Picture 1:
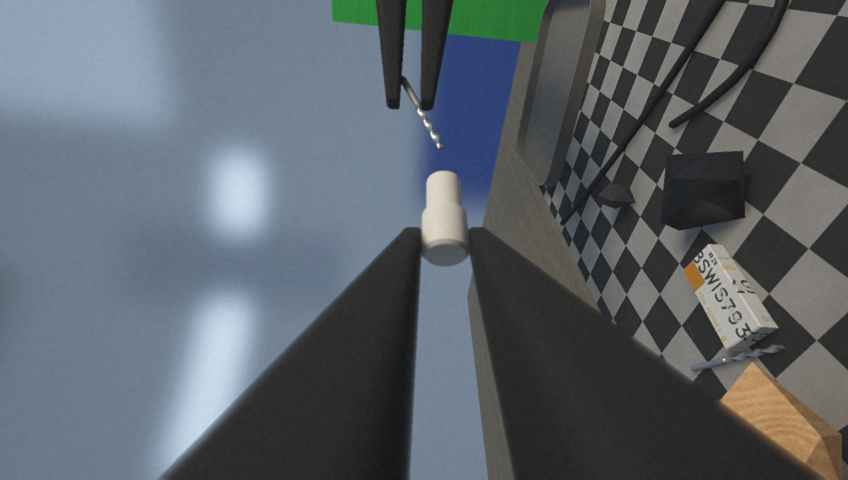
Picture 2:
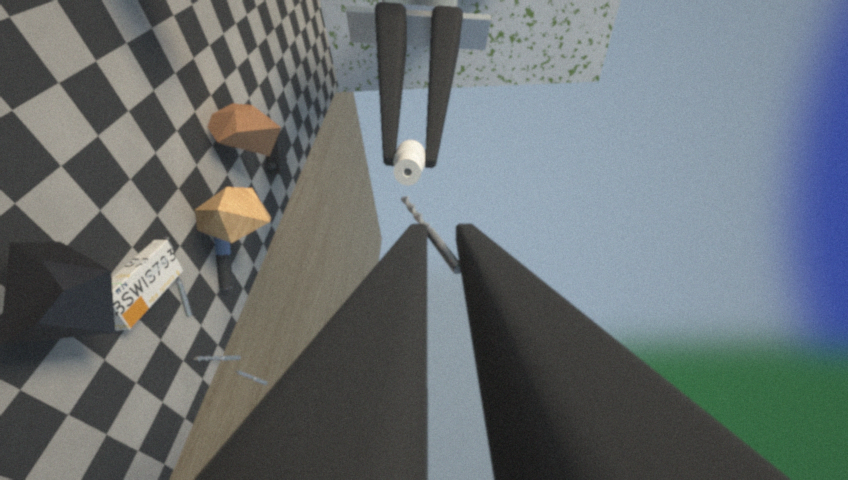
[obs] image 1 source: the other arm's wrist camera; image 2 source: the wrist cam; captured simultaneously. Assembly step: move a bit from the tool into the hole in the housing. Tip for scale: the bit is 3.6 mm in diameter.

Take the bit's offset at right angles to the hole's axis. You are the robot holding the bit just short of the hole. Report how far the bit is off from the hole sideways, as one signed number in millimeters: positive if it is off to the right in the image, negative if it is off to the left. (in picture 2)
+0.7 mm
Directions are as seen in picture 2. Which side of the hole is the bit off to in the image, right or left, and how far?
Right, 0.7 mm
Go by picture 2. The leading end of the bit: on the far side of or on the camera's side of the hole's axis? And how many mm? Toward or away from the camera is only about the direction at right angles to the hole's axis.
3.5 mm to the far side
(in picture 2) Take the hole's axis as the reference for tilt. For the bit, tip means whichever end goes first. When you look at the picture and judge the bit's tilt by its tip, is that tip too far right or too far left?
The tip is too far left.
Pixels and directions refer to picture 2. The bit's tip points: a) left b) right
a
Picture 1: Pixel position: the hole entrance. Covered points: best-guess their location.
(443, 183)
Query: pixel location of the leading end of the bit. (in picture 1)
(441, 148)
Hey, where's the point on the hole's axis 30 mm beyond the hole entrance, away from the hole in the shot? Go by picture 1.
(442, 133)
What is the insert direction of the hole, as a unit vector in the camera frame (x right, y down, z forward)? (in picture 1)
[0.00, 0.81, -0.59]
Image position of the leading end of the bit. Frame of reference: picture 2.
(404, 198)
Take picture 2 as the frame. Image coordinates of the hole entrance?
(407, 172)
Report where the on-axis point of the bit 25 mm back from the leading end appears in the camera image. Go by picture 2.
(423, 222)
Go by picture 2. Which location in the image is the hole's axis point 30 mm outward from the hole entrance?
(403, 194)
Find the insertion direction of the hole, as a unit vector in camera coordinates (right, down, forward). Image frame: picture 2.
[0.00, -0.46, 0.89]
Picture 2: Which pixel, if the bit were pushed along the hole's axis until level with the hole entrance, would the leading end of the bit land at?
(407, 179)
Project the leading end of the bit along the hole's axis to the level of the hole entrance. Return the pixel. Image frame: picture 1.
(442, 189)
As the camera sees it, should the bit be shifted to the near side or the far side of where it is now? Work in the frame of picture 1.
the near side
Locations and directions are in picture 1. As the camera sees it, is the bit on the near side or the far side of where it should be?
the far side
